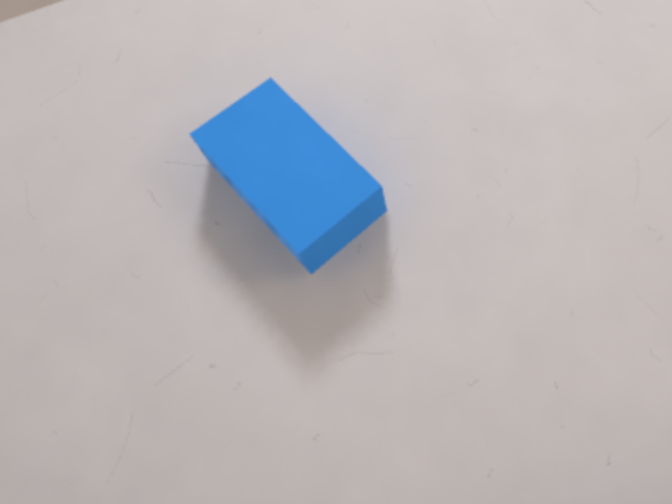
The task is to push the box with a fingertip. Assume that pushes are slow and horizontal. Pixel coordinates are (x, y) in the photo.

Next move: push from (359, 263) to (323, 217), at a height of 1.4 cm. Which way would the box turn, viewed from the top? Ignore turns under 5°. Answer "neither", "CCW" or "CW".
neither
